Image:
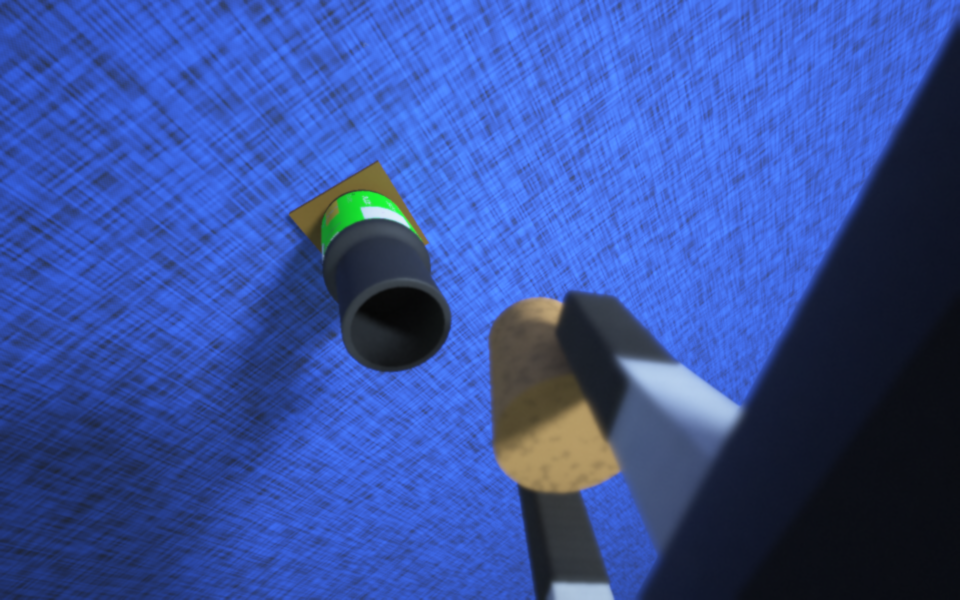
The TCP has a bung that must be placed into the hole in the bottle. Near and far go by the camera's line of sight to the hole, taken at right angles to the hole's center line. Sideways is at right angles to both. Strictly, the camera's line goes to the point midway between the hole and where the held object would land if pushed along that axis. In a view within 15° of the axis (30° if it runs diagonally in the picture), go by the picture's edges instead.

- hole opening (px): [399, 328]
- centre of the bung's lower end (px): [534, 339]
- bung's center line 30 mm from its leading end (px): [569, 436]
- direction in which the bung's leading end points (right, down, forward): [-0.07, -0.41, 0.91]
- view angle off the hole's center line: 33°
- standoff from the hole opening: 19 mm
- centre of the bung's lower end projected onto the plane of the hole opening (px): [501, 302]
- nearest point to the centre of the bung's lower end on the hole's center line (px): [416, 375]
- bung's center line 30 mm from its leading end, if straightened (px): [621, 436]
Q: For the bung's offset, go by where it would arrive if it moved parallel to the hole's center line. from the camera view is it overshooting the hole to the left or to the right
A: to the right
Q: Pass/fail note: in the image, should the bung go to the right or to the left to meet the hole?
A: To the left
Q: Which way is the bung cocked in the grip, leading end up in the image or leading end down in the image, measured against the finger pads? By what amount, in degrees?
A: 0°
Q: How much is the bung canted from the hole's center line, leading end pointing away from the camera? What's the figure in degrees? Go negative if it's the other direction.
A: 12
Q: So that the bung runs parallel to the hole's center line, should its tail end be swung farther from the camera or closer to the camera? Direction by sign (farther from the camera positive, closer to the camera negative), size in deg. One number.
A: 12
